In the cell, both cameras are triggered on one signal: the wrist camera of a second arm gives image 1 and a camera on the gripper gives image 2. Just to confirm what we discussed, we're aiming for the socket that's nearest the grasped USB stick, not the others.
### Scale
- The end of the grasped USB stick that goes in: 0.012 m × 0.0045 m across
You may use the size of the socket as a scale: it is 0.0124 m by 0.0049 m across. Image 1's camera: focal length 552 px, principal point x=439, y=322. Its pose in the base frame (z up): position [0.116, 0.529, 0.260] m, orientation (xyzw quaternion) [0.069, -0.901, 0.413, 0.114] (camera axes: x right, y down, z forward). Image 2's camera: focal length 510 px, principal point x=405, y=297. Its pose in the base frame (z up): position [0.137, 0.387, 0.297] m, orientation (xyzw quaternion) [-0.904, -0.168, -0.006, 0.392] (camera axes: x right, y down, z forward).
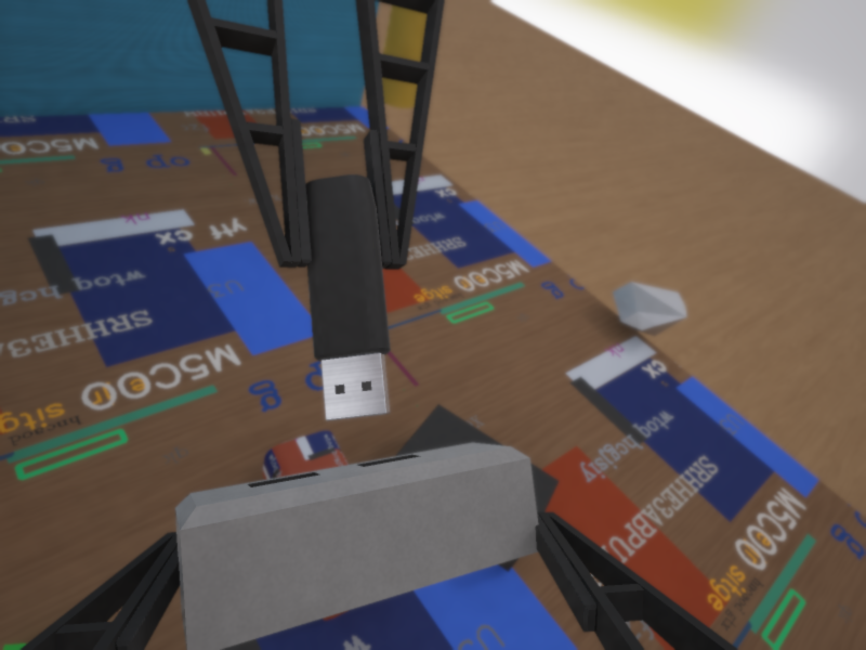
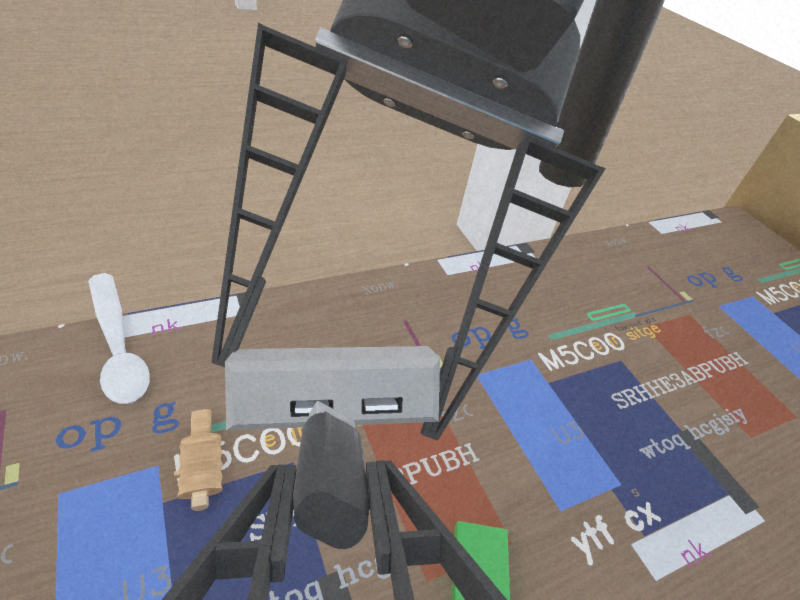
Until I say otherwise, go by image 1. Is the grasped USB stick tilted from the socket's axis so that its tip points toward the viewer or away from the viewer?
toward
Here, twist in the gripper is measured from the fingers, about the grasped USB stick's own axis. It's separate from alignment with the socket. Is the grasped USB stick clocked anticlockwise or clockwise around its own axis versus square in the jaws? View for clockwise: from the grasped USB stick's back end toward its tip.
clockwise
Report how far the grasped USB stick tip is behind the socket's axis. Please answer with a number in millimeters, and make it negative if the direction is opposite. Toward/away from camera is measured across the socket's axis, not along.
-2.1
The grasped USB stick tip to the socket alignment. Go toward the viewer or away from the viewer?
away
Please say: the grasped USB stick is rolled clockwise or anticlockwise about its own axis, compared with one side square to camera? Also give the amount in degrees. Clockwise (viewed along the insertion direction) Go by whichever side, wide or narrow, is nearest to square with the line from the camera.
clockwise, 13 deg
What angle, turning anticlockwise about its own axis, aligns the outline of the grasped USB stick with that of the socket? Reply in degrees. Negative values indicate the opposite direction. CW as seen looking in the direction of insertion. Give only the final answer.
+32
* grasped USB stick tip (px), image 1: x=358, y=417
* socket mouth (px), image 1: x=388, y=460
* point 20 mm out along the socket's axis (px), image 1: x=378, y=360
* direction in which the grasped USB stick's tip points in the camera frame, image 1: [0.11, 0.98, -0.16]
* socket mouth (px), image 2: x=311, y=408
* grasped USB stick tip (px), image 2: x=331, y=417
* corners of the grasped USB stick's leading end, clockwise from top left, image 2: x=317, y=400, x=354, y=420, x=346, y=434, x=308, y=413
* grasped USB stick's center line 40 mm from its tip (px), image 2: x=331, y=496
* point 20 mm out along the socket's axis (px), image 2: x=310, y=433
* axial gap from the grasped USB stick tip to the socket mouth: 9.3 mm
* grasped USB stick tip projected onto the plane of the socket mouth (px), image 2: x=331, y=406
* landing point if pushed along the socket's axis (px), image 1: x=363, y=465
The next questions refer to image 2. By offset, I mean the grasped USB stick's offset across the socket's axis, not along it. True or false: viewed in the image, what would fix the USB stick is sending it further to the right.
False
